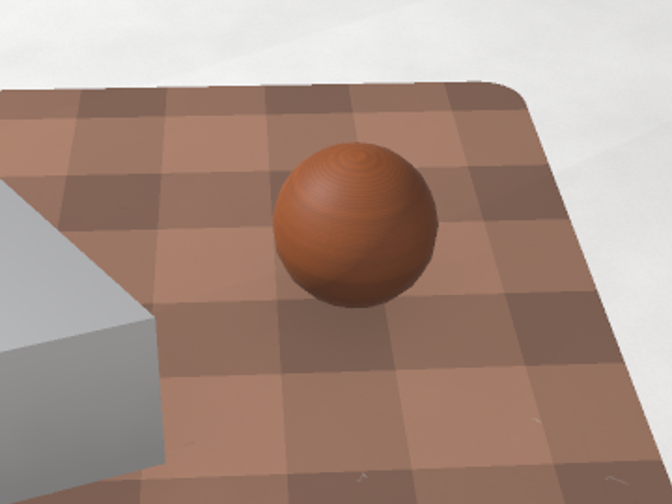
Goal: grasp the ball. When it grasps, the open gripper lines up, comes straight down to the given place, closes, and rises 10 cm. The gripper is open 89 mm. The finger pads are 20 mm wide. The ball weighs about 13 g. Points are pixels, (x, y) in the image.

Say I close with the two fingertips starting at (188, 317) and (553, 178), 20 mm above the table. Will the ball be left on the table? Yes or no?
No
